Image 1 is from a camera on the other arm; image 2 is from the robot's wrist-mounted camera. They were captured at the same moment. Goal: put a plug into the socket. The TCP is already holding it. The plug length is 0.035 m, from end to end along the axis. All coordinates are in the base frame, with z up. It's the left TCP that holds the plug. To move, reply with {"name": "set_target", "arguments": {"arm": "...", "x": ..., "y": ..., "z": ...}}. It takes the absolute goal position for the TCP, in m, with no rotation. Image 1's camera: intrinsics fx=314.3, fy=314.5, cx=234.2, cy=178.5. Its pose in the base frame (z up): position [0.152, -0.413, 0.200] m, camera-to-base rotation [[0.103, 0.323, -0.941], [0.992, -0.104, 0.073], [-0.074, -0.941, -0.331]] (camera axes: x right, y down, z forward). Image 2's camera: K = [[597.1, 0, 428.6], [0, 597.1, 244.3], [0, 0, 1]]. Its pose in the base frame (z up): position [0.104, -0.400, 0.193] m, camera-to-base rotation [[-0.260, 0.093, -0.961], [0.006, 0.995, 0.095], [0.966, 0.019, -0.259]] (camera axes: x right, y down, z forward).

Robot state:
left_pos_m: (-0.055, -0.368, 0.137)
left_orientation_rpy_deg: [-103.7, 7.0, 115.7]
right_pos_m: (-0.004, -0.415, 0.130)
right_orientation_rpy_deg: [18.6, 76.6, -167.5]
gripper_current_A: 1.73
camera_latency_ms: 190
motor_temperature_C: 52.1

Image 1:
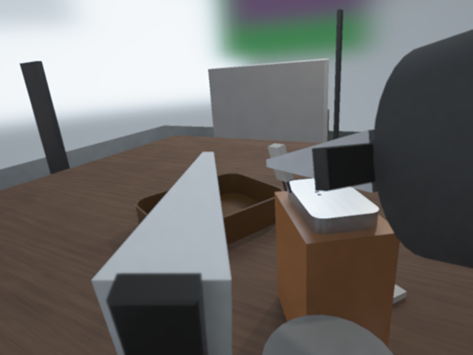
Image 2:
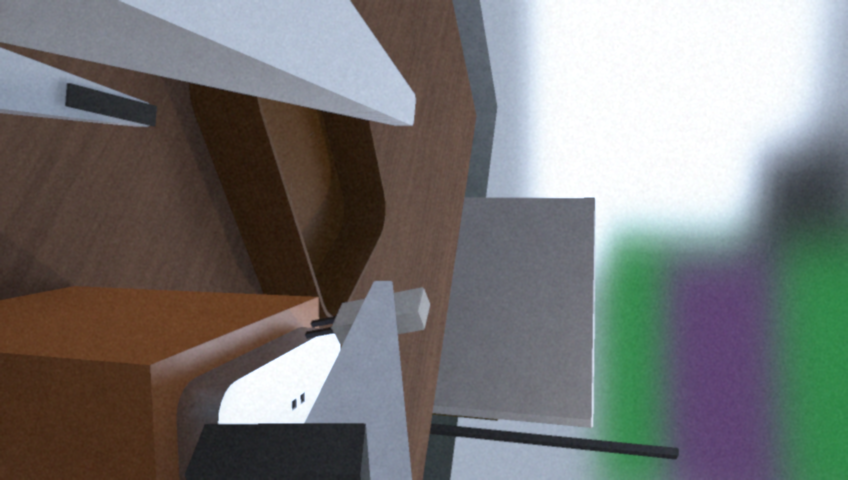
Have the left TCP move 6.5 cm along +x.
{"name": "set_target", "arguments": {"arm": "left", "x": 0.010, "y": -0.368, "z": 0.137}}
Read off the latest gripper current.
1.73 A
